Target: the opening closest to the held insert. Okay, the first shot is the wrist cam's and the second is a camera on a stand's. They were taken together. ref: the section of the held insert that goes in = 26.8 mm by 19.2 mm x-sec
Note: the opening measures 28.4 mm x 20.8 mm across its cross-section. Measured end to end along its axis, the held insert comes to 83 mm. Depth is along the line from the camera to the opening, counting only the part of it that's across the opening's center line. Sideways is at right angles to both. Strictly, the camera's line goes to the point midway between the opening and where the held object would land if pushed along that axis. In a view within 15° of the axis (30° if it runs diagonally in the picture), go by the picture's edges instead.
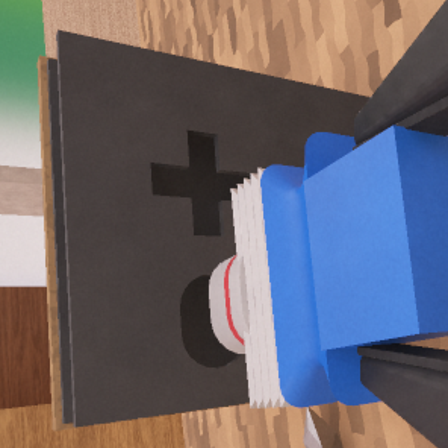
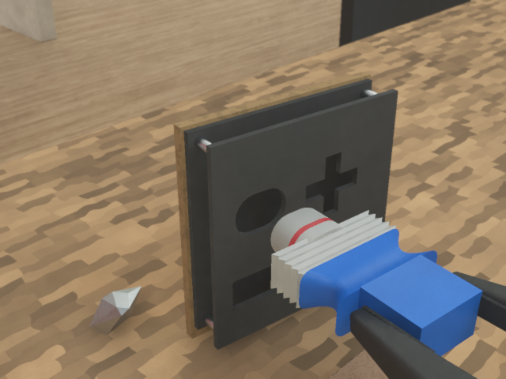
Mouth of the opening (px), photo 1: (215, 320)
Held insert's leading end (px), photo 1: (241, 305)
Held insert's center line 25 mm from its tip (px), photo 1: (285, 290)
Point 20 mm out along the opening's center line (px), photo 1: (242, 314)
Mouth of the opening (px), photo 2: (261, 211)
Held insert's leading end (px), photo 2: (293, 229)
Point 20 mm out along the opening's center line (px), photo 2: (288, 231)
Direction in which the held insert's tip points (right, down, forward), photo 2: [-0.62, -0.39, 0.68]
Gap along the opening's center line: 20.2 mm
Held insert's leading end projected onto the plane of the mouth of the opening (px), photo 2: (265, 210)
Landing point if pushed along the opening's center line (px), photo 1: (214, 313)

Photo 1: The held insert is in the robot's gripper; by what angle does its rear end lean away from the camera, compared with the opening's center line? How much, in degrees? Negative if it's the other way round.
1

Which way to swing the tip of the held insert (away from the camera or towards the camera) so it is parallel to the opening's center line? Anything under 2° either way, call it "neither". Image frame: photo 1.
neither

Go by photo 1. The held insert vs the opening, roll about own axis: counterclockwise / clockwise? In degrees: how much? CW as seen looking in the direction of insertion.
0°

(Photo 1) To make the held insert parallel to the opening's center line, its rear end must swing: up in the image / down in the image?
Down

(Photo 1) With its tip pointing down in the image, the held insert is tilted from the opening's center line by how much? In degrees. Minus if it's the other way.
2
